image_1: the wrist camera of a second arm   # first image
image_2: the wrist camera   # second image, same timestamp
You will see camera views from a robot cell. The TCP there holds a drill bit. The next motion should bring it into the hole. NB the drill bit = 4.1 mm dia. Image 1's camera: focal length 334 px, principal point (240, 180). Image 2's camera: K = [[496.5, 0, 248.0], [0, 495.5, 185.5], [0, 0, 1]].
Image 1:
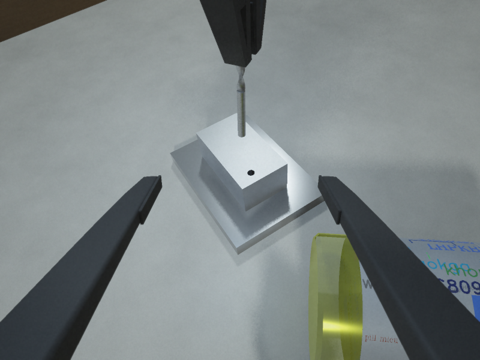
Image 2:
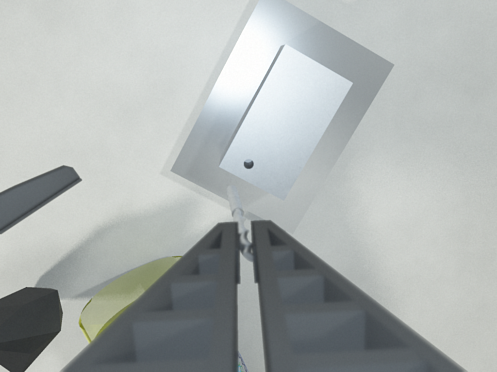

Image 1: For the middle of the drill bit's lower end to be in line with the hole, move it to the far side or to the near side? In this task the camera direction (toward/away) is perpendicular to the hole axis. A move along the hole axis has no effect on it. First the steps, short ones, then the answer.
Image 1: leading end at (241, 135), hole at (251, 172)
Image 2: leading end at (231, 189), hole at (248, 164)
Let g be the gap along the axis, d the offset away from image 1's camera, and s the offset to the right in image 1
s ≈ -2.8 mm
In image 1 it looks 19.9 mm out along the axis: 0.64 g + 0.77 d + 0.01 s = 19.9
In image 2 it looks -7.5 mm across the axis (right is positive): 0.89 d + 0.45 s = -7.5
Solving: g = 39.6 mm, d = -7.0 mm
So: Far side

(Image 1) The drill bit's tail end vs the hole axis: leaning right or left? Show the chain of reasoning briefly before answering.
Leading end at (241, 135)
30 mm back along its center line: (240, 84)
If it were straight, that would be at (235, 87)
The difference has a component of 5.3 px right
At about 2.22 px/mm, that's 5.3 / 2.22 = 2.4 mm
Its tail end leans asin(2.4 / 30) = 5° that way, so its leading end points left
So: Right

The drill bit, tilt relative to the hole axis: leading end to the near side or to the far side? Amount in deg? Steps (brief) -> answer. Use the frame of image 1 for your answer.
Leading end at (241, 135)
30 mm back along its center line: (240, 84)
If it were straight, that would be at (235, 87)
The difference has a component of 2.0 px to the far side
At about 1.35 px/mm, that's 2.0 / 1.35 = 1.5 mm
Its tail end leans asin(1.5 / 30) = 3° that way, so its leading end points to the near side
So: 3° to the near side

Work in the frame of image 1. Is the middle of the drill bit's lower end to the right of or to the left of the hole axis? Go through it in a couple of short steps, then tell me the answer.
Leading end at (241, 135), hole at (251, 172)
Gap along the axis ≈ 39.8 mm
Pushed straight in, it lands at (247, 182)
Its miss has a component of 4.5 px left
Scale that way ≈ 1.62 px/mm
Offset = 4.5 / 1.62 = 2.8 mm
So: Left
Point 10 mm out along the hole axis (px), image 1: (249, 162)
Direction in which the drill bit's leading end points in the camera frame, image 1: [0.02, 0.66, 0.75]
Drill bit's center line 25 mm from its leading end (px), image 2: (237, 211)
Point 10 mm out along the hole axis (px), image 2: (249, 168)
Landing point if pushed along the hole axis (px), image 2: (232, 167)
